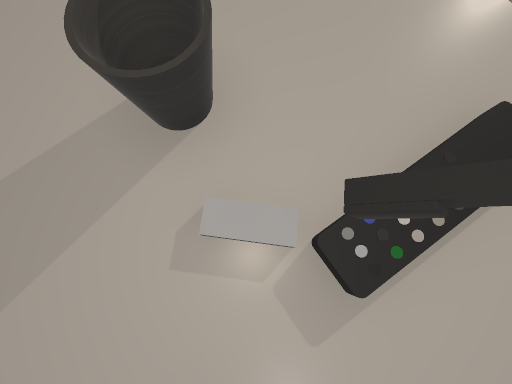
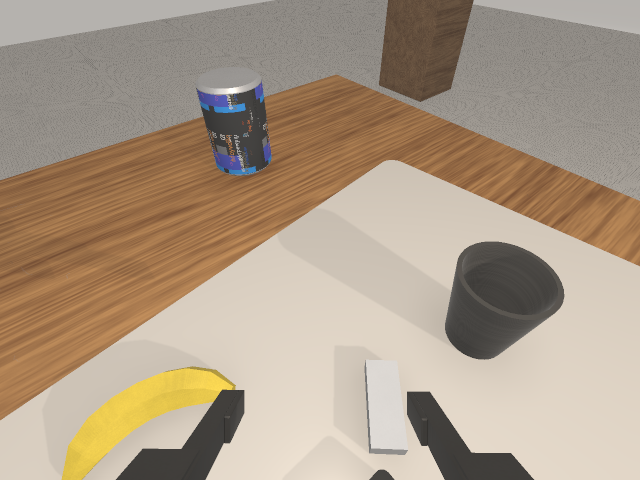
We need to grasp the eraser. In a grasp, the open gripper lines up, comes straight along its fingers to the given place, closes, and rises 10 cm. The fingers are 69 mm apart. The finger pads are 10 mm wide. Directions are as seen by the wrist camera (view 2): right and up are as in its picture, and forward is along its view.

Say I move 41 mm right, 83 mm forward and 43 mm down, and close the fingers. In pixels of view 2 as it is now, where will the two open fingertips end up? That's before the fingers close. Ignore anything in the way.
[333, 406] and [436, 407]

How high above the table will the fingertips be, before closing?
9 mm

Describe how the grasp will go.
It's held firmly, and lifts cleanly.
